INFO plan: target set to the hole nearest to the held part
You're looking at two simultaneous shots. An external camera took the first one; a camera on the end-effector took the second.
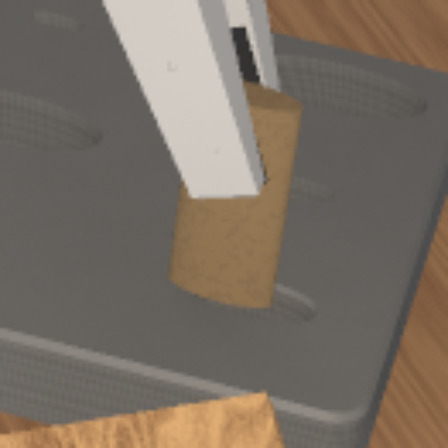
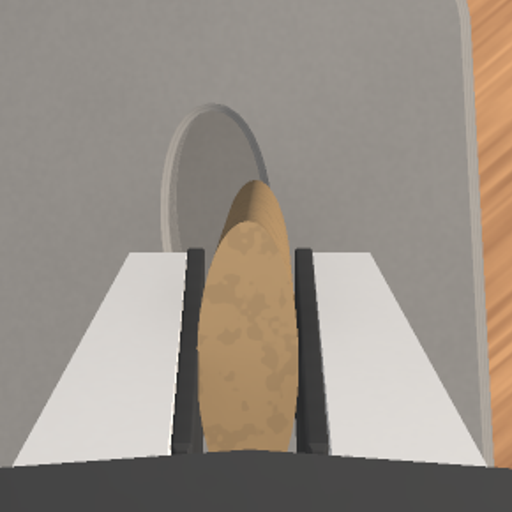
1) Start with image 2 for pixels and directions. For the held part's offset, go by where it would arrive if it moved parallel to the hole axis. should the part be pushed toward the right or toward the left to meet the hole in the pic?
toward the left
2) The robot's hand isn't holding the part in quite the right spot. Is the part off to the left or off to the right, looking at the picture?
It's off to the right.
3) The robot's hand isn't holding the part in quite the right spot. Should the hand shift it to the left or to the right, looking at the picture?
It should shift it to the left.
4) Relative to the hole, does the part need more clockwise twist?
No.
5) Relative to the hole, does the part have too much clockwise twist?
Yes.
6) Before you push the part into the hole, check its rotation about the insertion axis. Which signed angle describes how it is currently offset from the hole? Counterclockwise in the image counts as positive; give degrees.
-2.9°
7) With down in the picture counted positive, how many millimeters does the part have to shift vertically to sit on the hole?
-5.3 mm
